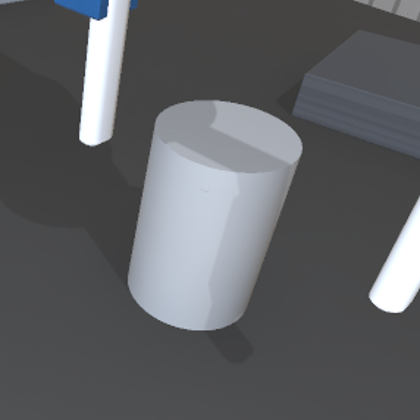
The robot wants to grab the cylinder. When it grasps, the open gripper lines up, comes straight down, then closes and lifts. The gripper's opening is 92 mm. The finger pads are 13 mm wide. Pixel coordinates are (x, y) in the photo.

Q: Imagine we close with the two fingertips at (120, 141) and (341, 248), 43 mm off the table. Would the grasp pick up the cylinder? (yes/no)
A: yes
